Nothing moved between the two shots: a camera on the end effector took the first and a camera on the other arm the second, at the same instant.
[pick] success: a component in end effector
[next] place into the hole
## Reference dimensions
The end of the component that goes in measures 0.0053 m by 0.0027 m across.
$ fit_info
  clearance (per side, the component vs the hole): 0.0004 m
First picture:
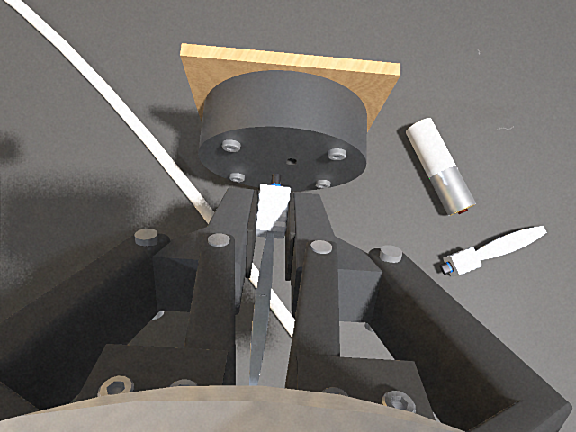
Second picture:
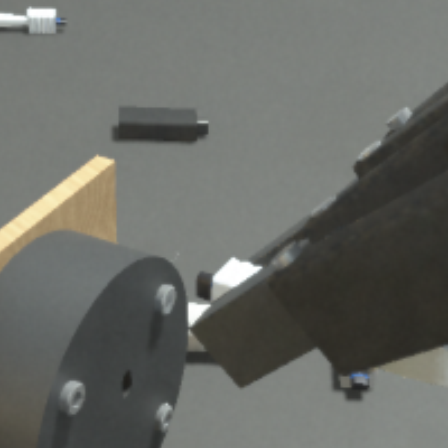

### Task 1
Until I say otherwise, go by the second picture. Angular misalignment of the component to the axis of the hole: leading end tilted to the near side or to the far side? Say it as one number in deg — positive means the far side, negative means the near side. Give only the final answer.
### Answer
+2.4
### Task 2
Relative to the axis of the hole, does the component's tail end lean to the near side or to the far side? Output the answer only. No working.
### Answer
Near side
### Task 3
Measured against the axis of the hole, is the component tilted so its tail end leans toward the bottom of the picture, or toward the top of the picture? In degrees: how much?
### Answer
0.6 deg down
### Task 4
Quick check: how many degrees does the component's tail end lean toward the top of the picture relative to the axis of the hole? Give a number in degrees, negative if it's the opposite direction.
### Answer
-0.6
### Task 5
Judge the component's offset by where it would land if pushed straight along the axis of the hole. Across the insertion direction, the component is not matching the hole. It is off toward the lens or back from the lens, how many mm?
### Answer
Toward the lens, 26.5 mm.
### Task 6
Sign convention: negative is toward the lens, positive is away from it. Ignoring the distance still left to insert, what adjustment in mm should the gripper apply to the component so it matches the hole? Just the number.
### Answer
26.5
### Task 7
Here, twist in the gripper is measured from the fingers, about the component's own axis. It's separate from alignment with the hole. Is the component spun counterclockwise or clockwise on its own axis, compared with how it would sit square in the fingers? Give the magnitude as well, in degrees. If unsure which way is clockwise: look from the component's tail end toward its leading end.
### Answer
0.0 deg
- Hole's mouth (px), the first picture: (291, 161)
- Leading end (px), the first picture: (276, 176)
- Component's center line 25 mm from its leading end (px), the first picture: (267, 260)
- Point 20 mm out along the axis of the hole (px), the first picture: (288, 210)
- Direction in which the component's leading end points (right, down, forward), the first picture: [0.10, -0.96, 0.26]
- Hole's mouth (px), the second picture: (127, 383)
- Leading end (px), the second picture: (199, 284)
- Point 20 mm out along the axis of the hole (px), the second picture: (210, 412)
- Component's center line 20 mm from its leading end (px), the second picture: (298, 316)
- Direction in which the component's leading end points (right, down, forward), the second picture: [-0.90, -0.33, 0.27]
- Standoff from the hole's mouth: 18.9 mm
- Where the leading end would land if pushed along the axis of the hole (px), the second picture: (108, 255)
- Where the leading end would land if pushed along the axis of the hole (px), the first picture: (280, 118)
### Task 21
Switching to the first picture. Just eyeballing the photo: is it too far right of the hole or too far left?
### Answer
It's too far left.
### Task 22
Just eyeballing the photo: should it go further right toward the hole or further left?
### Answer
It should go further right.
